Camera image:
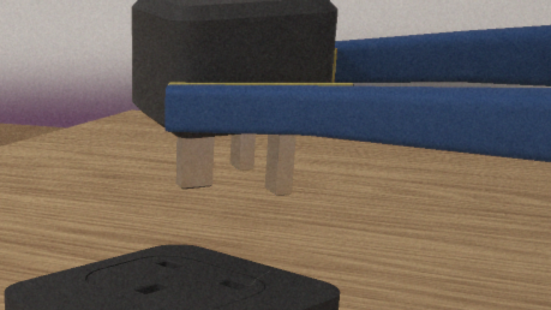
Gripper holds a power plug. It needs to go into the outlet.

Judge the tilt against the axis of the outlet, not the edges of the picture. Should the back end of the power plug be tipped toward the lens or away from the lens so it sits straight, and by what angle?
Away from the lens, 5°
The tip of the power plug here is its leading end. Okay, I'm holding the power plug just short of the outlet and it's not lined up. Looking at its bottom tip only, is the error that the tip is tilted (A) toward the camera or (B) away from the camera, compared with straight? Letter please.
B
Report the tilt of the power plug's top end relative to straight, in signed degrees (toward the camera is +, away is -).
+5°
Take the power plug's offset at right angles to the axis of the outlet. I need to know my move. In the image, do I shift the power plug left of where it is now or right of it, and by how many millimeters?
Left of it, 11 mm
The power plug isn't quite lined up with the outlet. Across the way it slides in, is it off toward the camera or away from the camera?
away
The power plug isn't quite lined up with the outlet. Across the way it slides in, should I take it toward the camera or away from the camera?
toward
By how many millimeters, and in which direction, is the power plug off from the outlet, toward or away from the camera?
9 mm away from the camera
